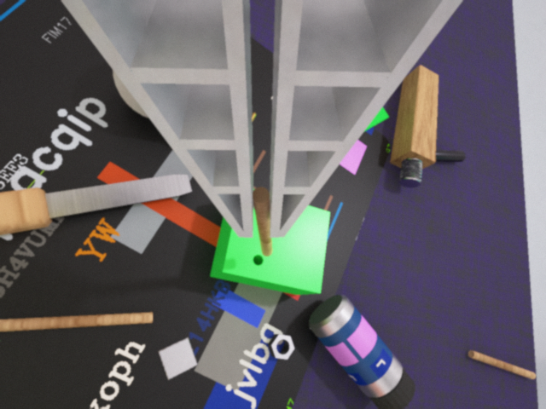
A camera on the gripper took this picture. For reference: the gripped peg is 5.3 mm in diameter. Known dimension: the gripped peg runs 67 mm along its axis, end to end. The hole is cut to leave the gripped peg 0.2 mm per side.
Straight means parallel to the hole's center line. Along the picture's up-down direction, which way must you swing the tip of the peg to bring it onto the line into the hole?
Upward
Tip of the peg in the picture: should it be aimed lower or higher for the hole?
higher
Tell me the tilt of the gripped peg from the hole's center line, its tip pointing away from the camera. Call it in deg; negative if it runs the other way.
+19
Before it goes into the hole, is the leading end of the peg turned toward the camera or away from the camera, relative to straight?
away
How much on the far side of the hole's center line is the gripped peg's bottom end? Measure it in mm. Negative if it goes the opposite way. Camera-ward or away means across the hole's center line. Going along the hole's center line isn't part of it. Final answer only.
-1.5
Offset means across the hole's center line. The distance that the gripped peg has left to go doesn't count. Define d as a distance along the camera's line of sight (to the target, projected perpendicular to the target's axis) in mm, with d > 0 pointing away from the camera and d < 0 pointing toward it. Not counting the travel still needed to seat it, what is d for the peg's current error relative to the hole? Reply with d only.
-1.5
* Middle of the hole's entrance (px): (258, 260)
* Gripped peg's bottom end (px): (267, 251)
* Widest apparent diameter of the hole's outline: 11 px
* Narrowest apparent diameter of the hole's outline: 10 px
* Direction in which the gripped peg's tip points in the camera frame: [0.01, 0.36, 0.93]
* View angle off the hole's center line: 21°
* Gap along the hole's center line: 19.3 mm
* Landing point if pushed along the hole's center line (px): (254, 256)
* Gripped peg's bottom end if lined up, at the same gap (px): (271, 255)
